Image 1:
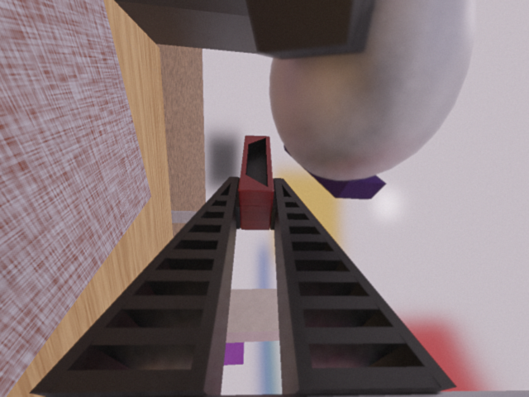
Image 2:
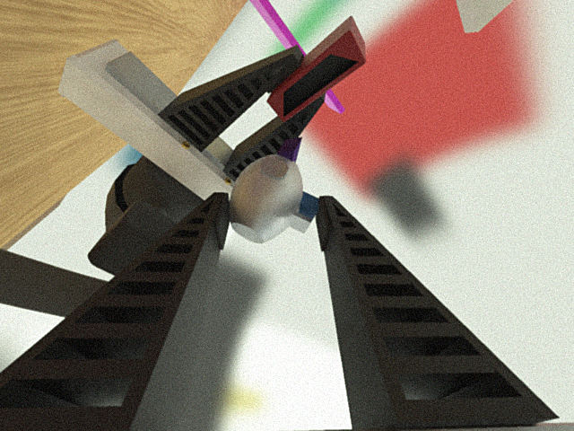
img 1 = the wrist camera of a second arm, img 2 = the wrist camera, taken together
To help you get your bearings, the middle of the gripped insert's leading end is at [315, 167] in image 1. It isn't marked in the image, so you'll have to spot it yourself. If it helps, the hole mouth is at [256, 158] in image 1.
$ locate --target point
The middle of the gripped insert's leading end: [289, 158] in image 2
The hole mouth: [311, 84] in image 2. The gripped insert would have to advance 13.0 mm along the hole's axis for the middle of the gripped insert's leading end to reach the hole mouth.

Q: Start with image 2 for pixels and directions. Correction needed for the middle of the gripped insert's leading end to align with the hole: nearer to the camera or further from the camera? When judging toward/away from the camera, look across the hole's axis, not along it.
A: Nearer
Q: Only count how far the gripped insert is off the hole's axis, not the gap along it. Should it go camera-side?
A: Yes.
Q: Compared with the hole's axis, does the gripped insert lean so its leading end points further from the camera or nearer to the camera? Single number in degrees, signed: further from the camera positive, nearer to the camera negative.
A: -14
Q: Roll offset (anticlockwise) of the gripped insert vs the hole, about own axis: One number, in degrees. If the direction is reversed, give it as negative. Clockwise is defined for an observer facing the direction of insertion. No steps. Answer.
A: 38
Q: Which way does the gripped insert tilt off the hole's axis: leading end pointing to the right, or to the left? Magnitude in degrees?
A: 10° right
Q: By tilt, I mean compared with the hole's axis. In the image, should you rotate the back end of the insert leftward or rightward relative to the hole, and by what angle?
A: Rightward, 10°
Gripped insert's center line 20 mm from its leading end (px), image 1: [337, 116]
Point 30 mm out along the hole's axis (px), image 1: [258, 85]
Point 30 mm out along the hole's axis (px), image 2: [300, 118]
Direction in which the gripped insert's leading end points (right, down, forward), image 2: [0.41, -0.82, 0.40]
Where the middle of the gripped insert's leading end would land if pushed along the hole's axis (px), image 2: [294, 143]
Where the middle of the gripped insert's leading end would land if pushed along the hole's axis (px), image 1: [308, 196]
